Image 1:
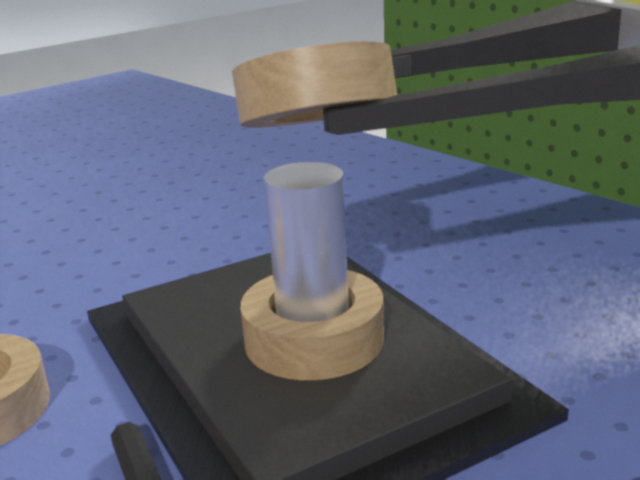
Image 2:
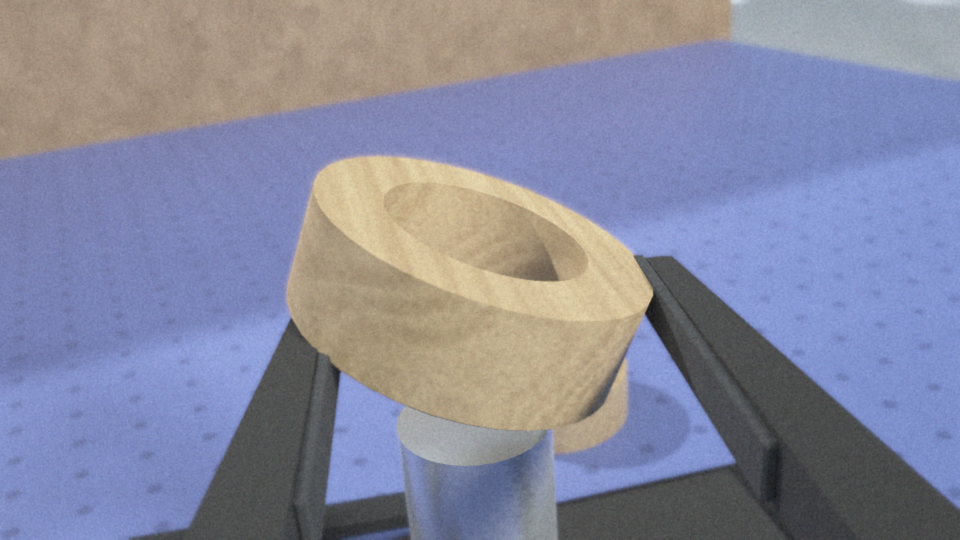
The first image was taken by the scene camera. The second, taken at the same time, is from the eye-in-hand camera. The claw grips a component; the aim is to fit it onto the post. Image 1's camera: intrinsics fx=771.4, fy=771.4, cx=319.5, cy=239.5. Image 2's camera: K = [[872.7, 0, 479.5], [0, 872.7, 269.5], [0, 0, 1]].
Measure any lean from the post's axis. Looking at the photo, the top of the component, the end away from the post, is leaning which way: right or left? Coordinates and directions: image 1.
left
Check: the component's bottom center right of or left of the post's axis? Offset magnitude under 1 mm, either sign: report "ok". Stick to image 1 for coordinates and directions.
right
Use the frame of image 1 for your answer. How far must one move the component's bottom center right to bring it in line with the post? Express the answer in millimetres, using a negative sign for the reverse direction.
-5.3
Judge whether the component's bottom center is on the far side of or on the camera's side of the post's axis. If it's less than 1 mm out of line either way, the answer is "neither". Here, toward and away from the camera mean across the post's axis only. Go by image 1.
neither
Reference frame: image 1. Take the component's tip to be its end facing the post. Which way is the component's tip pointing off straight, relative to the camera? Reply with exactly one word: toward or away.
toward
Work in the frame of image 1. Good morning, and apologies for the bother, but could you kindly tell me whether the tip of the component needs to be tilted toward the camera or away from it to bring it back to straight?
Away
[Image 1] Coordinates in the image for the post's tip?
[303, 175]
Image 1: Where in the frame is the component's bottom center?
[319, 114]
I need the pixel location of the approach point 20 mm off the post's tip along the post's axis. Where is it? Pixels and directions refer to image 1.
[298, 104]
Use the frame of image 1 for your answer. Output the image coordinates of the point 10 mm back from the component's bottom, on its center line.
[313, 77]
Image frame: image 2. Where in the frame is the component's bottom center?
[452, 328]
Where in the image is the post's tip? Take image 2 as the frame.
[474, 418]
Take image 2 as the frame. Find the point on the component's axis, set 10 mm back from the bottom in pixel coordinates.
[476, 259]
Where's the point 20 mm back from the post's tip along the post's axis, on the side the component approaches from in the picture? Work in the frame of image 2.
[463, 290]
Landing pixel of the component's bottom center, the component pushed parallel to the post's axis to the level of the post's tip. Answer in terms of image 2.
[463, 439]
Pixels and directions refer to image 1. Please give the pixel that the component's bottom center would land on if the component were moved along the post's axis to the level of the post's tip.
[322, 174]
